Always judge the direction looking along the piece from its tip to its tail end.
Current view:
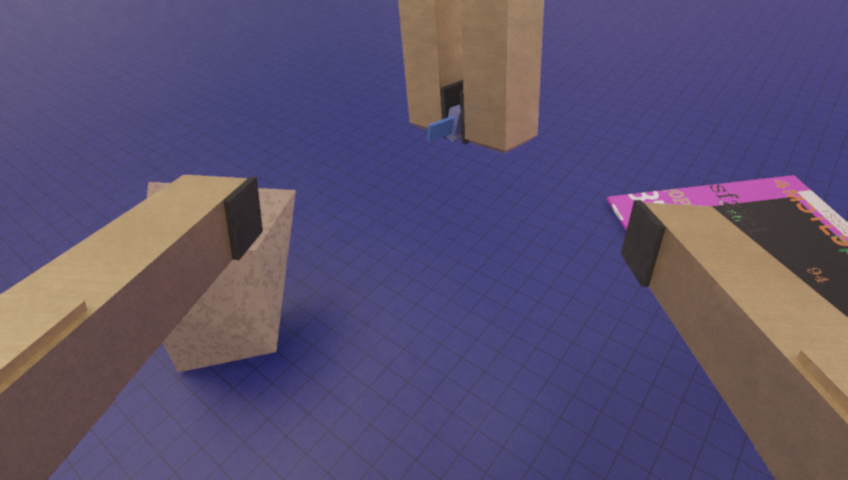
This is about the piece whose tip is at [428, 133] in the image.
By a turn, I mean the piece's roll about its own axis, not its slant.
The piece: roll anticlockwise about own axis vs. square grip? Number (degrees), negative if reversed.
-16

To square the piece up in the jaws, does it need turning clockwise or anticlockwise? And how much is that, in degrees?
Anticlockwise, 16°
